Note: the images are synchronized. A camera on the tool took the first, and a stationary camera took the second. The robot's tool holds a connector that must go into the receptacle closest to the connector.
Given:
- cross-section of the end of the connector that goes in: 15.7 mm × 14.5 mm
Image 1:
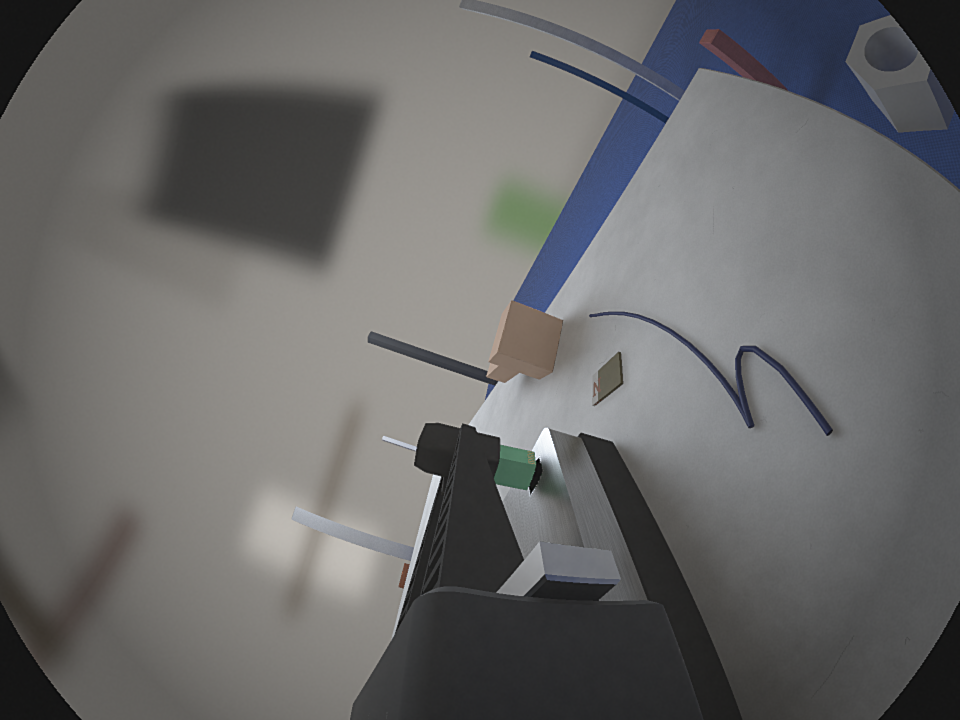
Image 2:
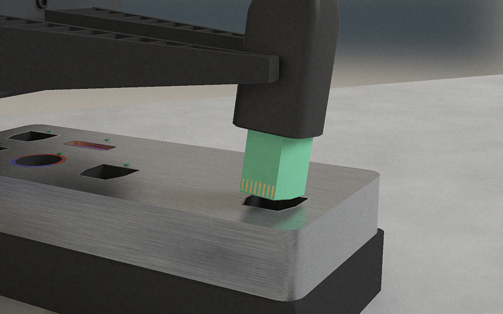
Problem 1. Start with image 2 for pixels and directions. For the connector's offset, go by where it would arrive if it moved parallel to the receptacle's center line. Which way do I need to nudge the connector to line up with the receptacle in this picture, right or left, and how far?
Right, 1 mm

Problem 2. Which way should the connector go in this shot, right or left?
It should go right.

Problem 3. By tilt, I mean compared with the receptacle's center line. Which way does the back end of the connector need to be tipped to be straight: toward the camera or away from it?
The back end needs to be tipped toward the camera.

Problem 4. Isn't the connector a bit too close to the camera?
Yes

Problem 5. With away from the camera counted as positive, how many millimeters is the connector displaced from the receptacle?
-2 mm

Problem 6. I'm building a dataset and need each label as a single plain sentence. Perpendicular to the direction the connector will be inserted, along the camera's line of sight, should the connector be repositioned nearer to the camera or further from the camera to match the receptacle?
It should be repositioned further from the camera.

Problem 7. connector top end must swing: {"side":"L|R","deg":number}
{"side":"L","deg":8}

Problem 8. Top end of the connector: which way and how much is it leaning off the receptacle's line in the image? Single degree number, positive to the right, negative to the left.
8°
